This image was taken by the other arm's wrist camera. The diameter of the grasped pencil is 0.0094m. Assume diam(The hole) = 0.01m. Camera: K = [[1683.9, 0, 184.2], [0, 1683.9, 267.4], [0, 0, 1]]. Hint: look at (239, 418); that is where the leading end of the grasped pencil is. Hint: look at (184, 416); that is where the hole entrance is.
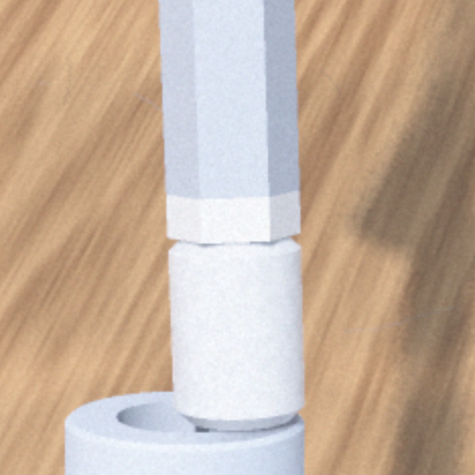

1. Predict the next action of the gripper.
Tilt the grasped pencil's back end 2° right, pivoting on its leading end. Move the grasped pencil 4.0 mm left and 1.5 mm away from the camera. Then slide it straight in.
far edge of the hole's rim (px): (185, 400)
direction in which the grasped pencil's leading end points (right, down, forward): [0.04, 0.99, 0.14]
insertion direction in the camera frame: [0.00, 0.99, 0.15]
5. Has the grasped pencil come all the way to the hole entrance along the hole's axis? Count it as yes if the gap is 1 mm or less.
yes
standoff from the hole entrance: 0.2 mm
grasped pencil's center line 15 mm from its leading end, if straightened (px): (240, 209)
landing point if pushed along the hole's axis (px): (239, 421)
